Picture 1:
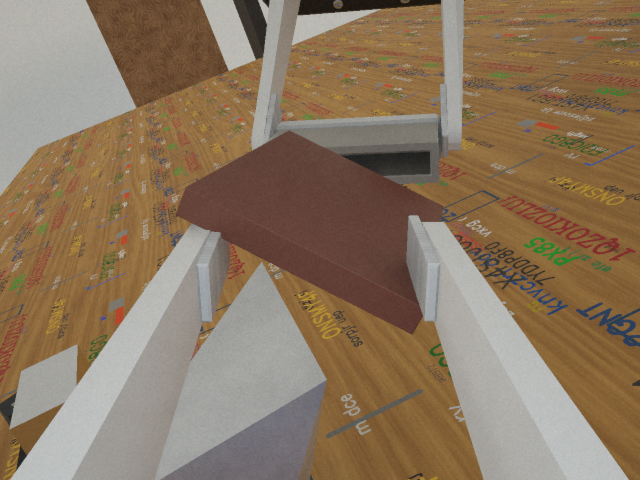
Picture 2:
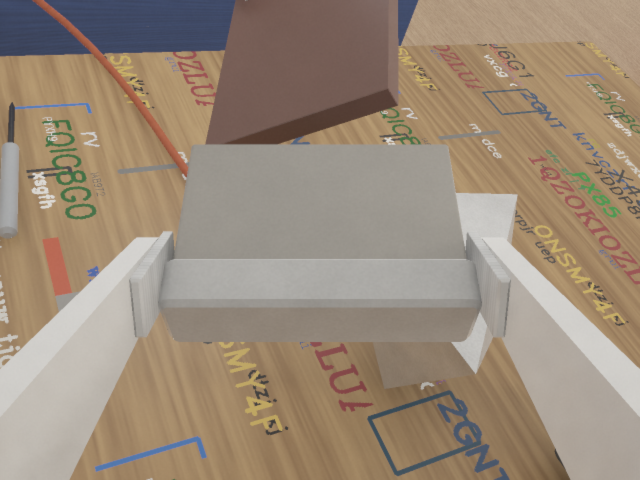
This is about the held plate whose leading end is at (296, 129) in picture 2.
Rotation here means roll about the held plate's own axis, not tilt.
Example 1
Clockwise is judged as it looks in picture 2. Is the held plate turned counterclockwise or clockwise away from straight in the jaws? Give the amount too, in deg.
24.1° counterclockwise
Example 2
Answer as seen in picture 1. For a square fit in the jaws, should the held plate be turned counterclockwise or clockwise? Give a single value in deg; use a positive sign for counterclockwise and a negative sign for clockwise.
24.1
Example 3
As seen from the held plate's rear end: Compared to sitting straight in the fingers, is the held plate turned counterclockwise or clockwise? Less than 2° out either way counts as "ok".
clockwise
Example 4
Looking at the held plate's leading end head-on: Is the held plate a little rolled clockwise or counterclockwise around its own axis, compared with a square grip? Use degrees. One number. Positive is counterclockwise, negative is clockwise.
24.1
